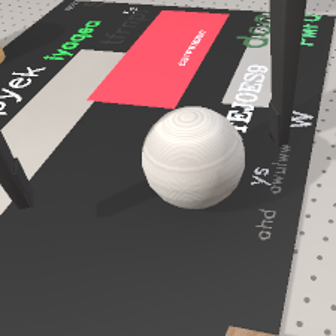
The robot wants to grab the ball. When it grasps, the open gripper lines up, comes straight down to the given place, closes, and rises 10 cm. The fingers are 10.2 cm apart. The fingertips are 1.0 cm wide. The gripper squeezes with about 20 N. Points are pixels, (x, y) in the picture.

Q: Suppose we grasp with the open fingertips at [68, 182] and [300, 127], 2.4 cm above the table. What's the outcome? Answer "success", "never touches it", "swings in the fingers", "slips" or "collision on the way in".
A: success
